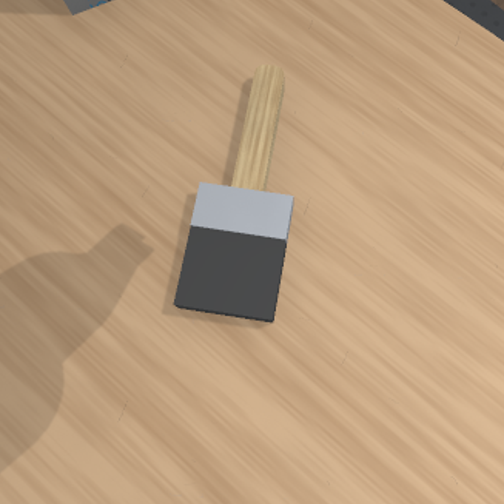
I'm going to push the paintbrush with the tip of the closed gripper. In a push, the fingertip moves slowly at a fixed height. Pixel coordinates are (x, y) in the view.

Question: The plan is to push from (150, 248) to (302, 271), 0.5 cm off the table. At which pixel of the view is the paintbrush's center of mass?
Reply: (244, 208)

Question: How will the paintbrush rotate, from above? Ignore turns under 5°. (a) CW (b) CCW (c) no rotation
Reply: b
